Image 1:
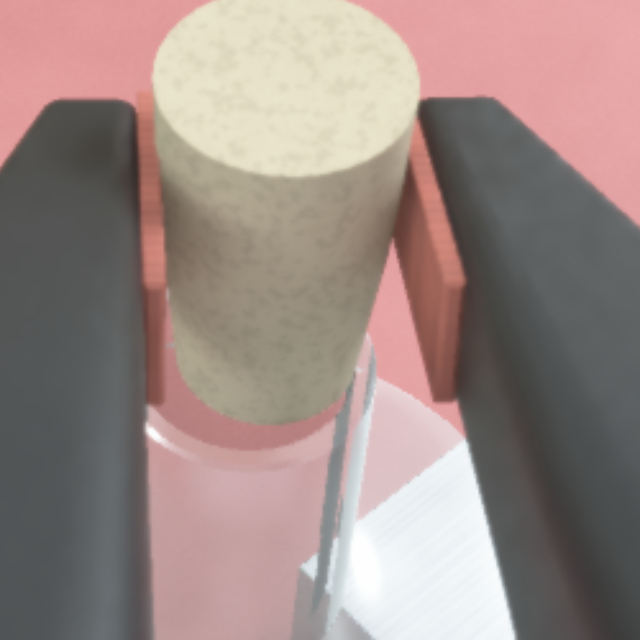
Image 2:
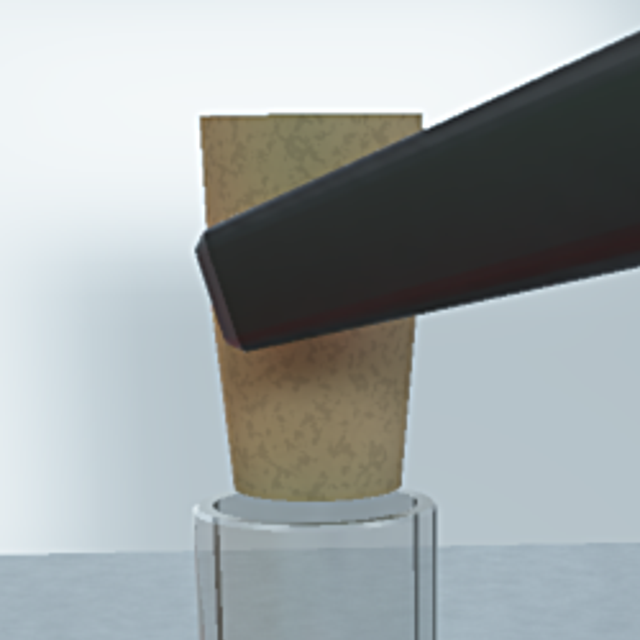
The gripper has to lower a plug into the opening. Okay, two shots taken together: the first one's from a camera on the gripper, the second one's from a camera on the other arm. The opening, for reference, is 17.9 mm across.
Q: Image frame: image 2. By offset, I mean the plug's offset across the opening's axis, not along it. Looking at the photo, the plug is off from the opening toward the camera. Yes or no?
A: No

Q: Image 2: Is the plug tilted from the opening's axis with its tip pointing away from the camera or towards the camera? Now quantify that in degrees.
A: 0 deg
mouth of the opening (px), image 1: [245, 358]
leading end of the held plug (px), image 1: [266, 349]
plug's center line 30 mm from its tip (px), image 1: [285, 86]
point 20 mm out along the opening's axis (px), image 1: [257, 193]
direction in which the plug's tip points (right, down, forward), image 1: [0.00, 0.71, 0.71]
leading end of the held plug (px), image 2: [317, 486]
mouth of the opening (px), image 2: [315, 503]
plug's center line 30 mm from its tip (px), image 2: [311, 125]
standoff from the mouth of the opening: 1.2 mm
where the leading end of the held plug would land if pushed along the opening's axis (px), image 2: [318, 499]
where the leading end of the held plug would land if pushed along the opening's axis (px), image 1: [265, 358]

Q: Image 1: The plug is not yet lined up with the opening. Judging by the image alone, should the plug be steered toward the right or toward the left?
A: Toward the left
